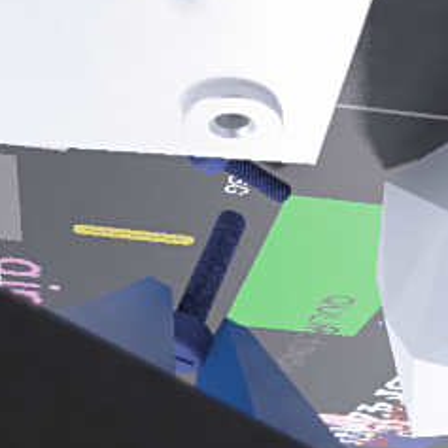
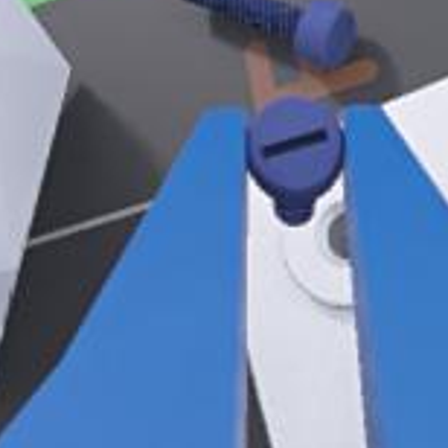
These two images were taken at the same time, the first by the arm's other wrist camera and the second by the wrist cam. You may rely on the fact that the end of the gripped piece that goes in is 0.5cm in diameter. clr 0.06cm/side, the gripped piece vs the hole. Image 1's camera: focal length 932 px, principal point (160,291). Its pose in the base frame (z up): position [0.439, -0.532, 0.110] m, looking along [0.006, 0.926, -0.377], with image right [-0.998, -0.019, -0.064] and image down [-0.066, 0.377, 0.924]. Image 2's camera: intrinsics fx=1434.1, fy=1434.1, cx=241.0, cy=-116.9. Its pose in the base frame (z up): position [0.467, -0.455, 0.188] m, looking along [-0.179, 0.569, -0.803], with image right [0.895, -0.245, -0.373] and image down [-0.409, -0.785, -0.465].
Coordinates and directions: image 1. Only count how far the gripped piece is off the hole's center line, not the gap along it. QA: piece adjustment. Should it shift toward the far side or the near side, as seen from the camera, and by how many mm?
Far side, 2.1 mm
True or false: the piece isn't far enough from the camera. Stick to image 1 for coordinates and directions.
True
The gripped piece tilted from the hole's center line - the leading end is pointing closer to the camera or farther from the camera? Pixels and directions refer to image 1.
Farther
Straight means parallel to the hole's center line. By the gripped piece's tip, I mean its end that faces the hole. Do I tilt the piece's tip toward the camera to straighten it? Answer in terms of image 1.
Yes.
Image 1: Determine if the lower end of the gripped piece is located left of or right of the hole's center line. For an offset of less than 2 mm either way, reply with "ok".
ok
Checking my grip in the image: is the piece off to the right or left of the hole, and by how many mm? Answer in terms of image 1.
Right, 0.7 mm
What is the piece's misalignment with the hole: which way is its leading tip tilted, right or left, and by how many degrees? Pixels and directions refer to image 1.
Right, 17 degrees
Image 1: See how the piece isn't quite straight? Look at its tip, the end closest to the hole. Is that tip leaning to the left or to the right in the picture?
Right
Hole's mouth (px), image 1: (232,126)
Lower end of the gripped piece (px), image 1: (232,219)
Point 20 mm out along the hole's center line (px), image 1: (228,228)
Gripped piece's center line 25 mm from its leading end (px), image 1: (180,340)
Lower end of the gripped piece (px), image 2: (294,205)
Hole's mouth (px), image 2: (347,232)
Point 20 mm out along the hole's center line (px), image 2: (291,184)
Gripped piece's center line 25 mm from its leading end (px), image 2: (295,151)
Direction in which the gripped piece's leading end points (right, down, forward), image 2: [0.03, 0.41, 0.91]
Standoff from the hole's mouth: 19.2 mm
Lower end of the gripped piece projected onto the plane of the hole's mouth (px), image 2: (348,250)
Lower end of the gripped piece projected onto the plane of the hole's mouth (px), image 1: (236,119)
